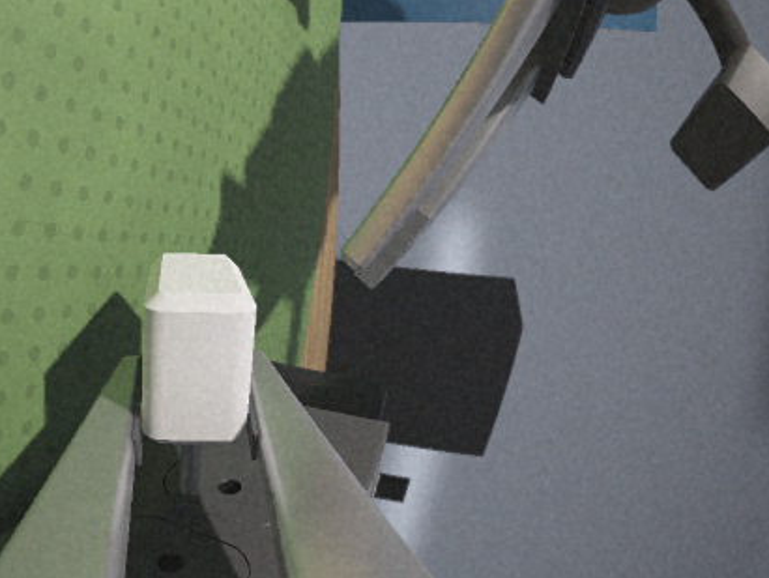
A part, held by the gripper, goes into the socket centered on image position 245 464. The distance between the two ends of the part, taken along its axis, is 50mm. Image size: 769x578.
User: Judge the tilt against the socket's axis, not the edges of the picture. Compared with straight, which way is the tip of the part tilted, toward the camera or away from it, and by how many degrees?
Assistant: Toward the camera, 7°

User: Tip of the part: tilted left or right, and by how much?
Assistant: Left by 2°

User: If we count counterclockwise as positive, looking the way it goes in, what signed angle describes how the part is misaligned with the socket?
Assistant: 31°

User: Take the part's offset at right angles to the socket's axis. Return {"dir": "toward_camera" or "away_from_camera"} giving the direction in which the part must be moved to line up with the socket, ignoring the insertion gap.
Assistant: {"dir": "away_from_camera"}

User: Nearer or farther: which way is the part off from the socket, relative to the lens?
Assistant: Nearer

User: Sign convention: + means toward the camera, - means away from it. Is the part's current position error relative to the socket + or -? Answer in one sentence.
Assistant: The error is +.

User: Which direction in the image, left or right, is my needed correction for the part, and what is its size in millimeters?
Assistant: Right, 14 mm
